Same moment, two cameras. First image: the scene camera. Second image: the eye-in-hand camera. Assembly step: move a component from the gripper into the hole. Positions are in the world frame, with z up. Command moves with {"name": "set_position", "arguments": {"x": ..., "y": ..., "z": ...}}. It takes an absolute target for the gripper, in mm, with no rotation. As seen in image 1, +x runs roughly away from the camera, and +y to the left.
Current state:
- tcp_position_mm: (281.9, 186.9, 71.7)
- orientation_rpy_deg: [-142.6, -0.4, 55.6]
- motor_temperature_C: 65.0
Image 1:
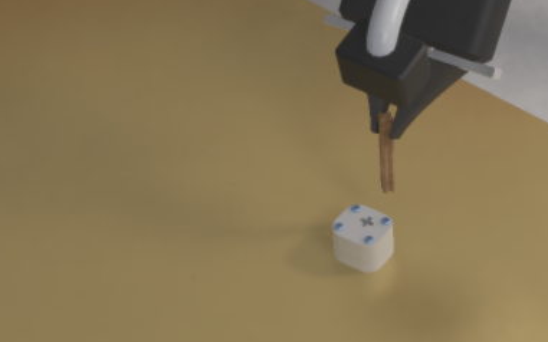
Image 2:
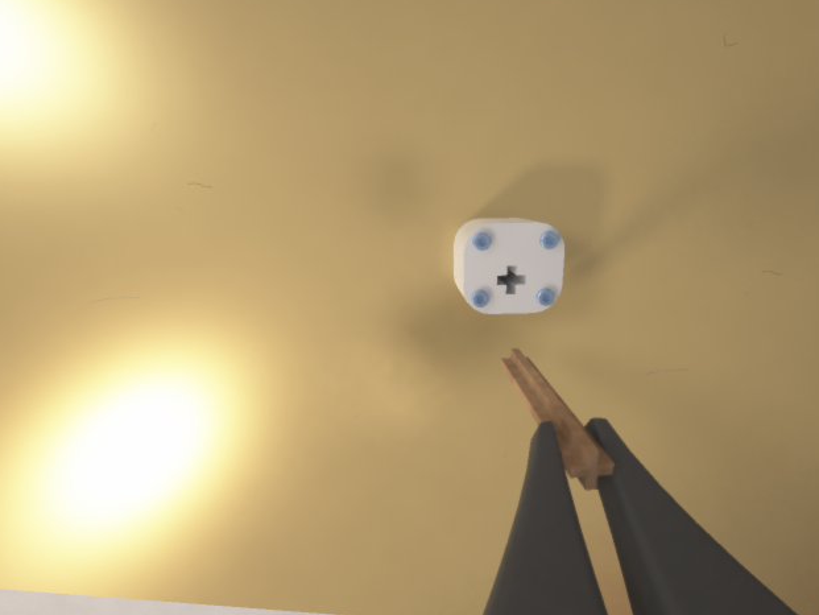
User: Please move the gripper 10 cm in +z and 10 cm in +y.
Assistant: {"name": "set_position", "arguments": {"x": 281.9, "y": 286.9, "z": 171.7}}
